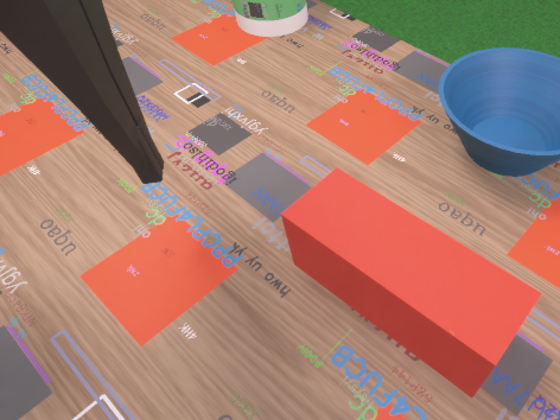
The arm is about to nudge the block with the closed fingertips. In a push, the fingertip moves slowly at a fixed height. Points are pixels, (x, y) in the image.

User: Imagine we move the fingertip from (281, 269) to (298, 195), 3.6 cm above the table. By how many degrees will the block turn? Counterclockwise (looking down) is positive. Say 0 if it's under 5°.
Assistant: -14

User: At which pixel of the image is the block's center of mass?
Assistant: (400, 276)

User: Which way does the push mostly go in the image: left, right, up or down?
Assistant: up
